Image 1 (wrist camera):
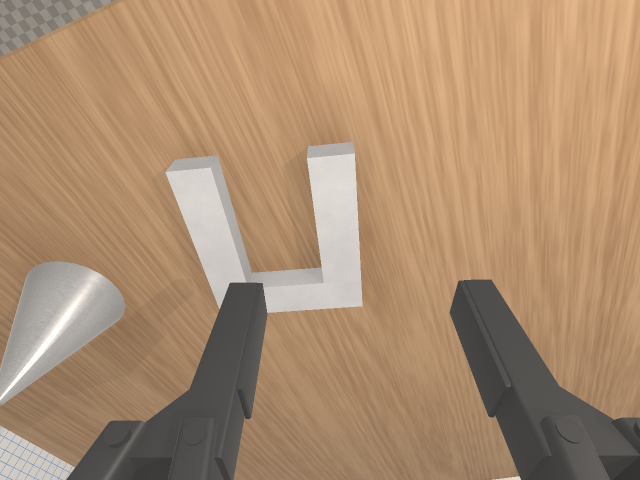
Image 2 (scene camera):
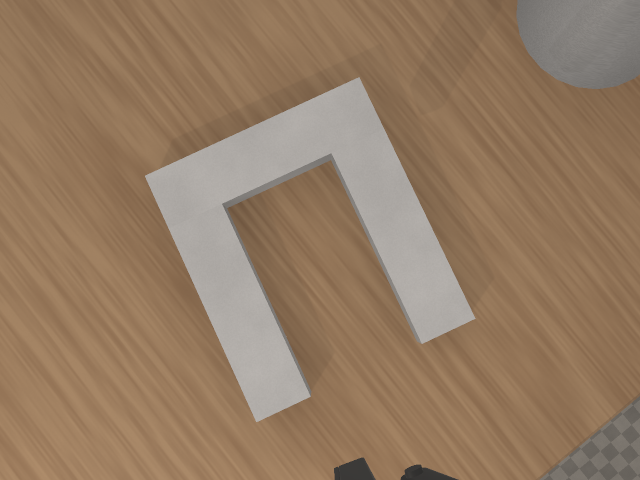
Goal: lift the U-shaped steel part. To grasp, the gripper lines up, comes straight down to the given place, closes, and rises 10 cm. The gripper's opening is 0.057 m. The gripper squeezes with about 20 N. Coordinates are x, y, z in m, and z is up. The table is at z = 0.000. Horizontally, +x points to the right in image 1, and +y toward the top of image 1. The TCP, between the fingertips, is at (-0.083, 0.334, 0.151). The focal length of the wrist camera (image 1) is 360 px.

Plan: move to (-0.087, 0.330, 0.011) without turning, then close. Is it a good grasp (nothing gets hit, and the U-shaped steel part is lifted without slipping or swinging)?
No.
